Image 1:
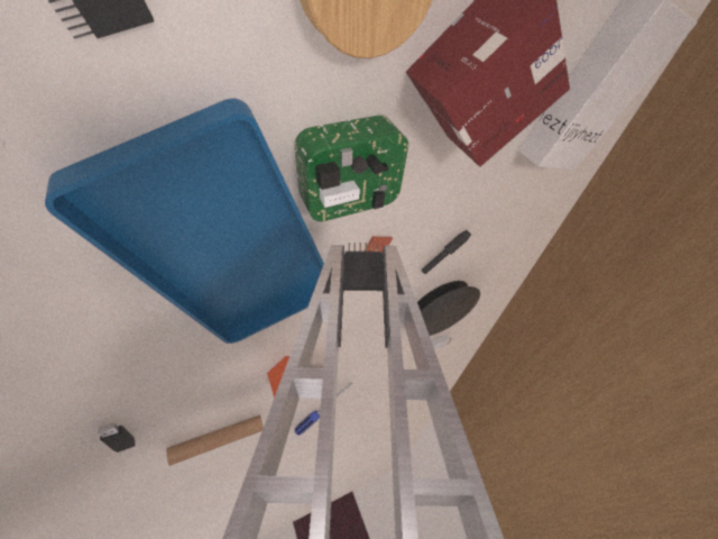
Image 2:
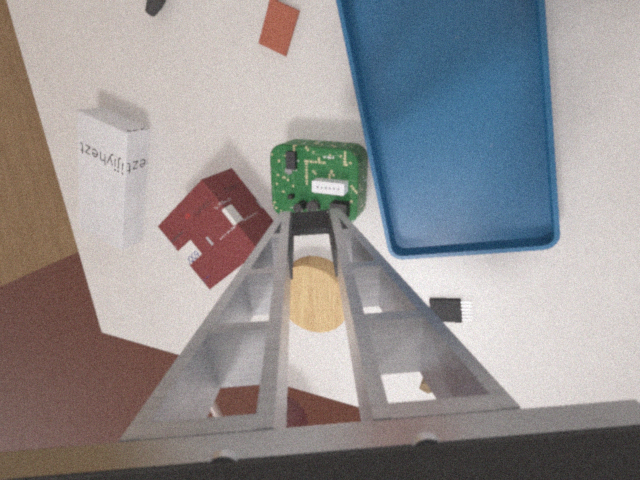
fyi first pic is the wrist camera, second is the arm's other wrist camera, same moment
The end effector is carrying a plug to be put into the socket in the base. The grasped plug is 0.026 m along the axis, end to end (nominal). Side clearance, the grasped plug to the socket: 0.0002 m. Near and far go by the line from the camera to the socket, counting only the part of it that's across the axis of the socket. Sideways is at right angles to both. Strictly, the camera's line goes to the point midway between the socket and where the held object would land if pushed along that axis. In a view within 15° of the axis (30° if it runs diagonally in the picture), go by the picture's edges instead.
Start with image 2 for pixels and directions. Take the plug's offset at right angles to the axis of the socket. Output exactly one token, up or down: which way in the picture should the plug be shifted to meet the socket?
up
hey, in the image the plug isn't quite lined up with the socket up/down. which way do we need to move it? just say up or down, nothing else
up
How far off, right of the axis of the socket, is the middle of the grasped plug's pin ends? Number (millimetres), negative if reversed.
4
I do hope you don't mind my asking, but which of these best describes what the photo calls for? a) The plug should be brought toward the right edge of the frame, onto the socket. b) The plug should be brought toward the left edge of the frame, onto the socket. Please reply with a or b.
b
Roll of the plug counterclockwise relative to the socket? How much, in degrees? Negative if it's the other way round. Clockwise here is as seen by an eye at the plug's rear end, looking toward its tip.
2
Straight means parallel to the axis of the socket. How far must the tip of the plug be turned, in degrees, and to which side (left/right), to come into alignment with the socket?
25 degrees, right
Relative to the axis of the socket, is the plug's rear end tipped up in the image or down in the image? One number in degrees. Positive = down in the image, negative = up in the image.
2
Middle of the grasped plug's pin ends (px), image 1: (363, 243)
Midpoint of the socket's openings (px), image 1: (342, 198)
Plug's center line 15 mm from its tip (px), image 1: (363, 268)
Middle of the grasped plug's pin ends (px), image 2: (309, 209)
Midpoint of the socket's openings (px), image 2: (327, 188)
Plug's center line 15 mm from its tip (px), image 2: (310, 221)
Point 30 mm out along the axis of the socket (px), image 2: (306, 203)
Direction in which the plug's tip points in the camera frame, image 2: [-0.06, -0.41, 0.91]
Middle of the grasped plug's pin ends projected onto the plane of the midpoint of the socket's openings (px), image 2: (333, 191)
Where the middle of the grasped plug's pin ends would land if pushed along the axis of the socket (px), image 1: (335, 197)
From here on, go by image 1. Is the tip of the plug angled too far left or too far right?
Too far right
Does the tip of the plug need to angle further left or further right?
Further left
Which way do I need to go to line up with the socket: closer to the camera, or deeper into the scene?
Deeper into the scene.
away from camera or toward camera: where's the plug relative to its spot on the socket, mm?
toward camera, 3 mm
